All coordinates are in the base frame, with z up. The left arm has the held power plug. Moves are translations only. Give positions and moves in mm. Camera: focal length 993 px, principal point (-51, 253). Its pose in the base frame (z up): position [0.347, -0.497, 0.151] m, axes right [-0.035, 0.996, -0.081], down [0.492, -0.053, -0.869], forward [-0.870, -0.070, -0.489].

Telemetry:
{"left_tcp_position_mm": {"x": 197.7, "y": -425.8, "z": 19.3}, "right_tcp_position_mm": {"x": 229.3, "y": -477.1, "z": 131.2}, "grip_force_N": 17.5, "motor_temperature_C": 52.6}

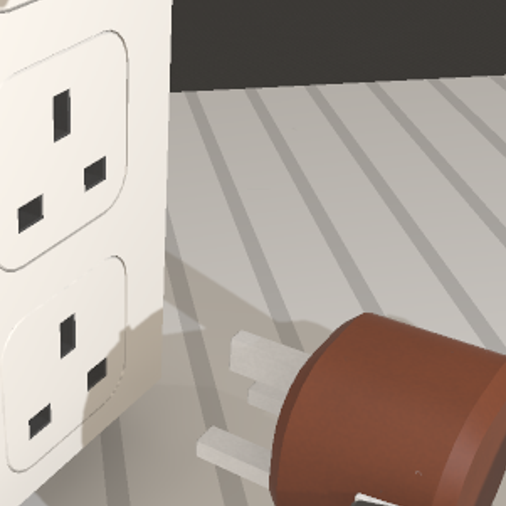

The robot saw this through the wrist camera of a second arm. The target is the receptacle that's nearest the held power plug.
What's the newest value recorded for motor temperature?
52.6 C

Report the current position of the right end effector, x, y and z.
{"x": 229.3, "y": -477.1, "z": 131.2}

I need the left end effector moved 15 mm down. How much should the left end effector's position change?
{"x": 0.0, "y": 0.0, "z": -15.0}

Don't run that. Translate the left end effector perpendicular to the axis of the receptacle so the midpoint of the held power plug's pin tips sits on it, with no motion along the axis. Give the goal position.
{"x": 207.9, "y": -434.5, "z": 17.0}
